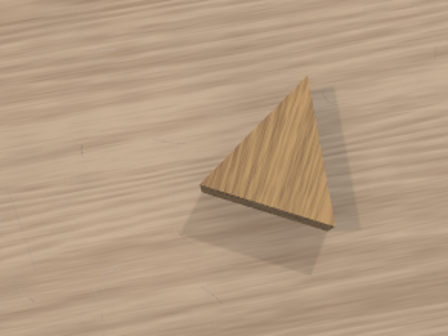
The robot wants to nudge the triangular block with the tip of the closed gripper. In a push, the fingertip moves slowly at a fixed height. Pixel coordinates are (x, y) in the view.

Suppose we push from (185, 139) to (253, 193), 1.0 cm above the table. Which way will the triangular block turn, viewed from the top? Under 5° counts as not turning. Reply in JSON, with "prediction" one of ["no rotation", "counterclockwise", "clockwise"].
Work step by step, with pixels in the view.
In the view, it goes mostly right.
The center of mass is at (278, 166).
The push's line passes below the center of mass.
Pushing right, below the center of mass, turns it counterclockwise.
Answer: {"prediction": "counterclockwise"}
